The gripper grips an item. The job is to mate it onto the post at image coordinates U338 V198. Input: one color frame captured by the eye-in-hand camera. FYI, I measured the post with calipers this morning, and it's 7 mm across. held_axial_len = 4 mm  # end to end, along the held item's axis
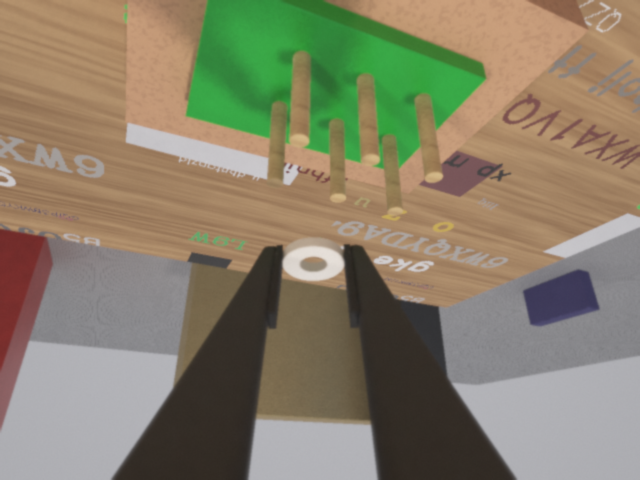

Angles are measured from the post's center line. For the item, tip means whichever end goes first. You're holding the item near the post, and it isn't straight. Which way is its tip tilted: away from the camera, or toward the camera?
away

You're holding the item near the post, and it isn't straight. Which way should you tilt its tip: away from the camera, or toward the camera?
toward

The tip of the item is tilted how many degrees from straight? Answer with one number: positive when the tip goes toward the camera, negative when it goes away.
-10°

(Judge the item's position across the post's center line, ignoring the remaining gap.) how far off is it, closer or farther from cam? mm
closer, 10.9 mm

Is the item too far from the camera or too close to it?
Too close to the camera, by 10.9 mm.

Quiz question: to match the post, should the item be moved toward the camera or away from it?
Away from it

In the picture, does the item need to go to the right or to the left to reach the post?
It needs to go to the right.
